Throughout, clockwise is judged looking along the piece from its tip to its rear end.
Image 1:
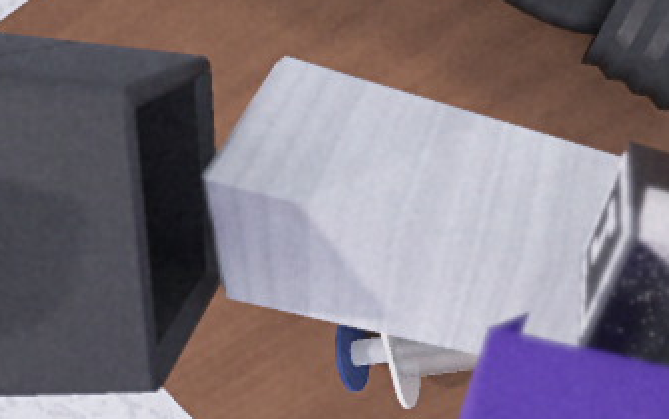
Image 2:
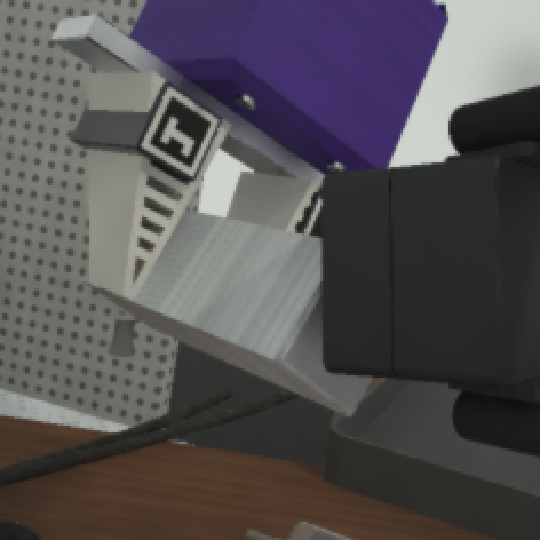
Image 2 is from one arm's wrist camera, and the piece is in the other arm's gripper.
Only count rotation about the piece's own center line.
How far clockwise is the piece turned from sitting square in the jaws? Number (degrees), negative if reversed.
11
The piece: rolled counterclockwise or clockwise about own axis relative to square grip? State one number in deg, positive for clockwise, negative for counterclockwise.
11
